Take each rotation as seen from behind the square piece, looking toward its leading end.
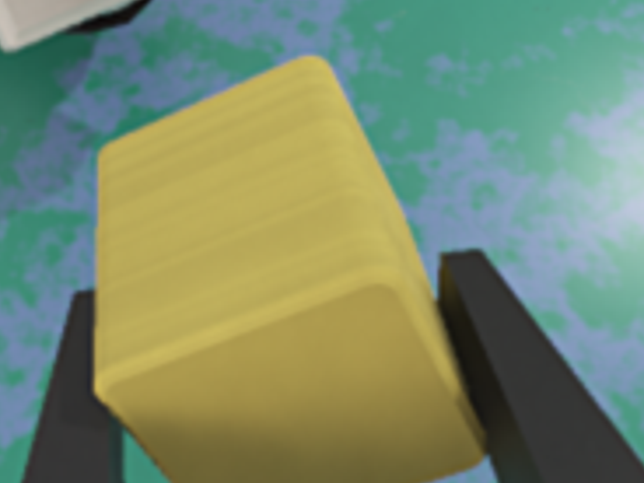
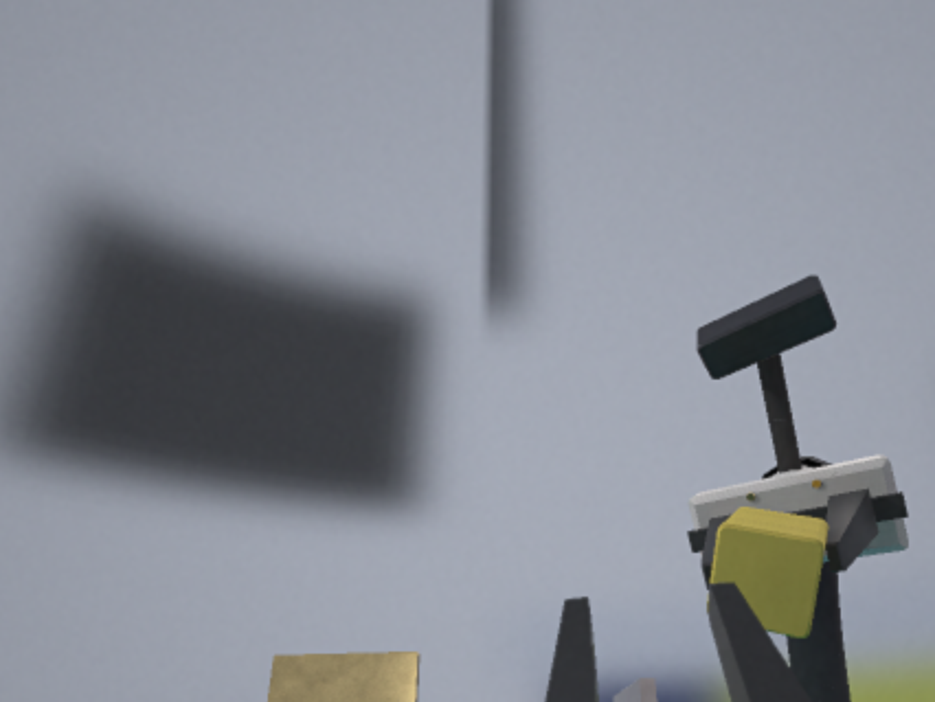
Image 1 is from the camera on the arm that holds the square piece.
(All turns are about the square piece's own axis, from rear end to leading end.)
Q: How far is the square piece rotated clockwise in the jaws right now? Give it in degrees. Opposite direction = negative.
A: -21
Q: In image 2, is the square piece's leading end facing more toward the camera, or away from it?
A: Toward
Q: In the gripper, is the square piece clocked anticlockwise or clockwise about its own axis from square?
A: Anticlockwise
